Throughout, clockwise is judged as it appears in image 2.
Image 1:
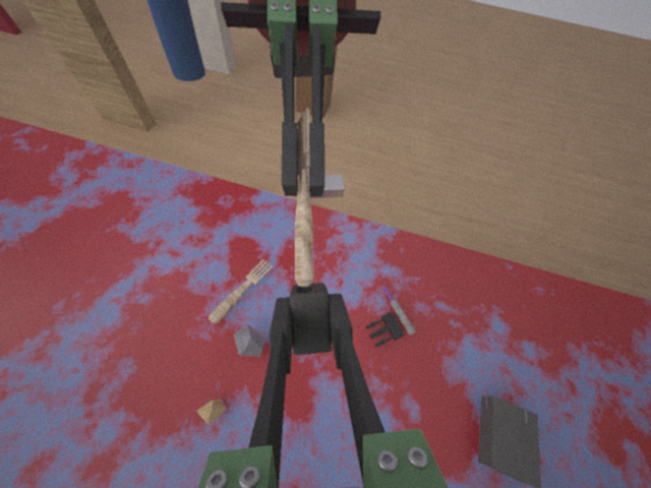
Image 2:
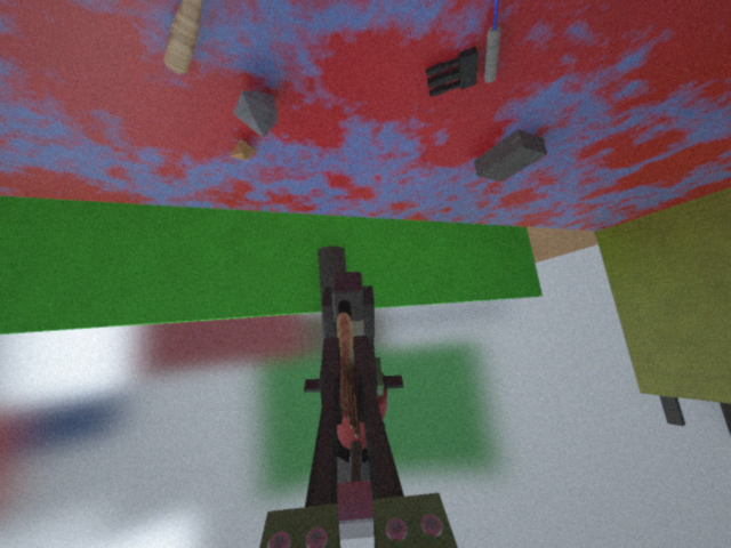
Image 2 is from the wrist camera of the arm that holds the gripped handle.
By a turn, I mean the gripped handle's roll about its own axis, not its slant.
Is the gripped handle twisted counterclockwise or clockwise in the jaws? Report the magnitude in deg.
Counterclockwise, 20°
